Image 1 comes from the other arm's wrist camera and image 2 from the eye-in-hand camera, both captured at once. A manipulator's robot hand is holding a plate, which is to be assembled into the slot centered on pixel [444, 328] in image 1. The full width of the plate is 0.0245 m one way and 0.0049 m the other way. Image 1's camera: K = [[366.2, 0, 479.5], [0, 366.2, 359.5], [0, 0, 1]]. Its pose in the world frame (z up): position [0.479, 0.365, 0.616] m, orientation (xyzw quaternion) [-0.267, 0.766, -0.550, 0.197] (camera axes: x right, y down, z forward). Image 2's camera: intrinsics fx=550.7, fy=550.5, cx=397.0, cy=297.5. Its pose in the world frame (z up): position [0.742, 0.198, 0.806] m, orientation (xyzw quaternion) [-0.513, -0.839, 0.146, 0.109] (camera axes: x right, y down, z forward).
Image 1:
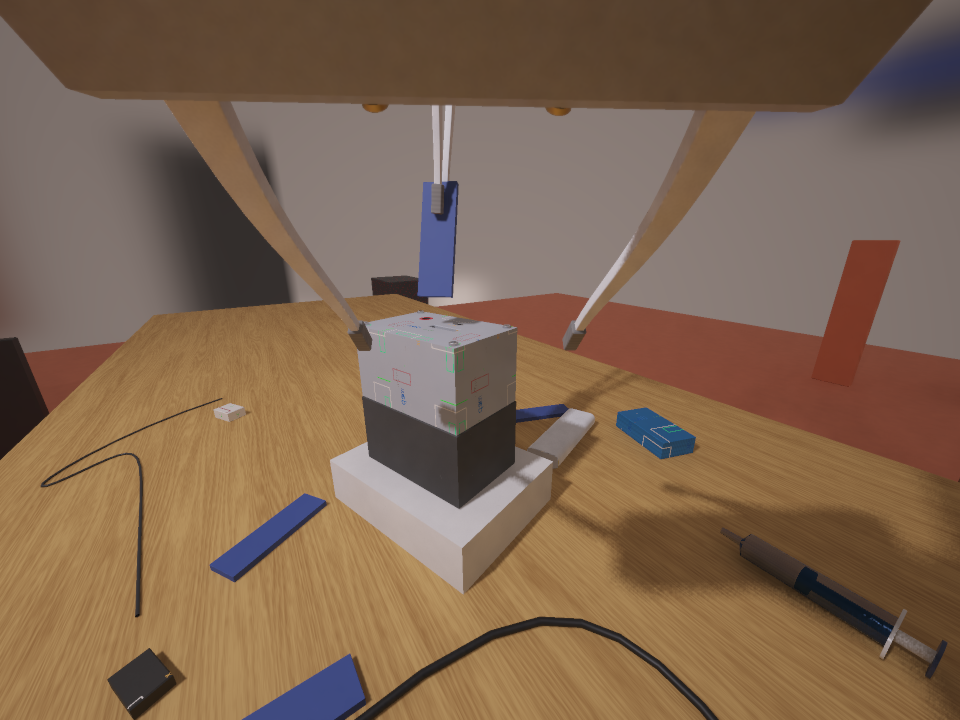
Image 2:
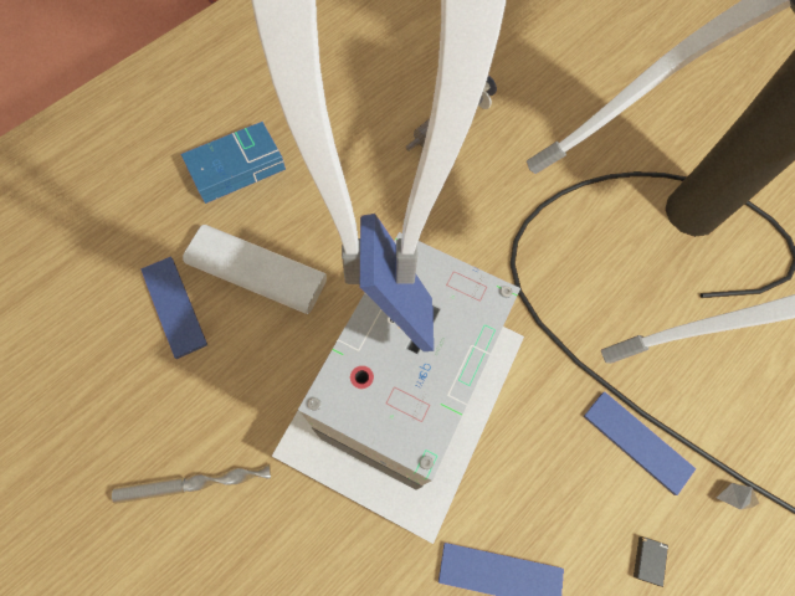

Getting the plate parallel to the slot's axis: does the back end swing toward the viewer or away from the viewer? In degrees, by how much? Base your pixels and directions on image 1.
18 degrees toward
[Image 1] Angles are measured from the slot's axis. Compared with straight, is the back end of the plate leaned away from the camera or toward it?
Away from the camera
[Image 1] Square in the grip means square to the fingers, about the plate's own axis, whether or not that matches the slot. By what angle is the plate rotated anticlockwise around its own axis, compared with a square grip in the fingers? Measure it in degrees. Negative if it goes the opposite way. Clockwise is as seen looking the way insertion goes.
0
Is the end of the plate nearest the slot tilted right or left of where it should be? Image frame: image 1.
left
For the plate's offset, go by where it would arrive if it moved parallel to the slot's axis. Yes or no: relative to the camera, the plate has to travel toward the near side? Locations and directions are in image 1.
Yes
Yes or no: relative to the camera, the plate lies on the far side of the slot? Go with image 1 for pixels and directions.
Yes
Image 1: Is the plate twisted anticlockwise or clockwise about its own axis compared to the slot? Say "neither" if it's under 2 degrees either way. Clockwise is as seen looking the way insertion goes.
Anticlockwise
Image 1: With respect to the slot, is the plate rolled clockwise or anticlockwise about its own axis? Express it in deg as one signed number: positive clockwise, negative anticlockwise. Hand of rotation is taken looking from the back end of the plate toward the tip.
-28
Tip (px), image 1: (435, 296)
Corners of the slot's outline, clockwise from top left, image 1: (428, 326), (434, 324), (460, 329), (454, 331)
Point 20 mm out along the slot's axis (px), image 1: (443, 300)
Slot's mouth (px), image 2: (423, 328)
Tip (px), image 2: (427, 324)
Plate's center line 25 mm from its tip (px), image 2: (413, 306)
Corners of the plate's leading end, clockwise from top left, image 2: (421, 299), (432, 297), (434, 351), (423, 352)
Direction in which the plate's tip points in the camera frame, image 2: [0.28, 0.34, 0.90]
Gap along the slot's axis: 22.3 mm
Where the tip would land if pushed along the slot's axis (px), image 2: (424, 339)
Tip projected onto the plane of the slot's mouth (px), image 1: (436, 327)
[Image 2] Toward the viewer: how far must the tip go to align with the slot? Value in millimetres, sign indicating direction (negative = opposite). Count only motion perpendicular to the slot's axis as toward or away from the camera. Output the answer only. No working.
-5.3
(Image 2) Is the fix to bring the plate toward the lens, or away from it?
Away from the lens, 5.3 mm.
